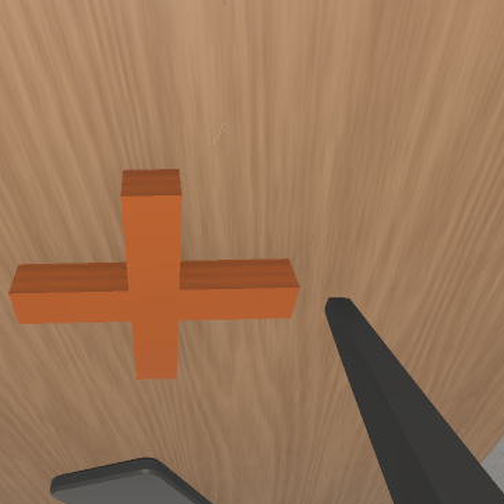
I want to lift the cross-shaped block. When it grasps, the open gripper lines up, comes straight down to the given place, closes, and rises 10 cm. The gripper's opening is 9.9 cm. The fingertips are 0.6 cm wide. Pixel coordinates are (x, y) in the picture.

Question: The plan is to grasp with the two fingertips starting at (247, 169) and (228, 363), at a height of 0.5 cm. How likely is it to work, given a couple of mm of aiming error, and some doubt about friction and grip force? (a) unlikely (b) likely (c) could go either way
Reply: b
